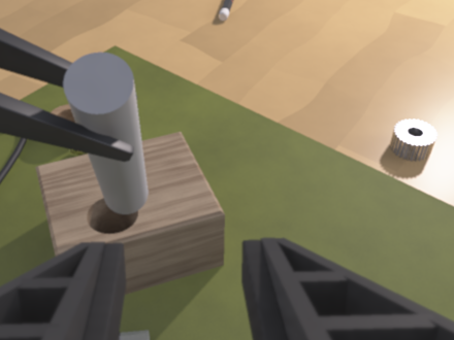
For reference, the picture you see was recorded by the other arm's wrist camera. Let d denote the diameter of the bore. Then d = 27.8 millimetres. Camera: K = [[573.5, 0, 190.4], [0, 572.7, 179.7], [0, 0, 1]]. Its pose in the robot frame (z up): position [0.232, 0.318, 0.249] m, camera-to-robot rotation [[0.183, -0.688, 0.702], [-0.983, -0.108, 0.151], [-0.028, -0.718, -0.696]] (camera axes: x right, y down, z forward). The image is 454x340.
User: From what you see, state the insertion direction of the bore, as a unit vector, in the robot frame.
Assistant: [0.00, 0.00, -1.00]
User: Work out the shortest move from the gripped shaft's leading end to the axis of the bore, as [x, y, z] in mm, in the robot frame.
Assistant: [-1.7, 8.7, 0.0]
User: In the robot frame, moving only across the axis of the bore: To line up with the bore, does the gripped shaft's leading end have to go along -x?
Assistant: Yes
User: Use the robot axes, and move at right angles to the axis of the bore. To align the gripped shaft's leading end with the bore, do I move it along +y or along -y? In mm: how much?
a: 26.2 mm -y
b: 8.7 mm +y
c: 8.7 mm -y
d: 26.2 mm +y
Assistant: b
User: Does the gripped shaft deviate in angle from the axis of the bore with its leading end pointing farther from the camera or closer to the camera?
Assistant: Farther
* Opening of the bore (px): (112, 214)
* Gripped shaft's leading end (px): (125, 193)
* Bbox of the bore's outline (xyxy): [86, 195, 138, 234]
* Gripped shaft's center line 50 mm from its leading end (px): (117, 157)
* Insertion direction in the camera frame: [0.03, 0.72, 0.70]
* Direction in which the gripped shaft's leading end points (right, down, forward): [-0.03, 0.33, 0.94]
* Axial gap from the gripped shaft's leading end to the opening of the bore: 15.9 mm
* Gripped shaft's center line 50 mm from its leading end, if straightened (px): (114, 116)
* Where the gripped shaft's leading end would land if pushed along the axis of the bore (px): (129, 213)
